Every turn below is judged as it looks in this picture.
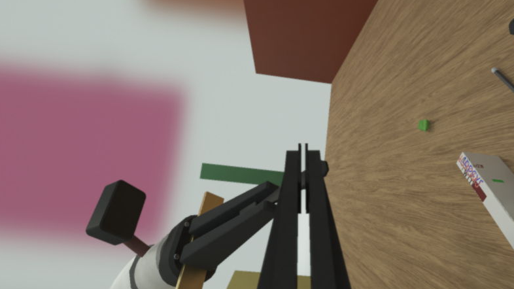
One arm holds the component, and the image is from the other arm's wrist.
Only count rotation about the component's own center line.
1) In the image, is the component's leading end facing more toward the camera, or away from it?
toward
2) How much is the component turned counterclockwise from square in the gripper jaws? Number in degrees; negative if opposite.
15.5
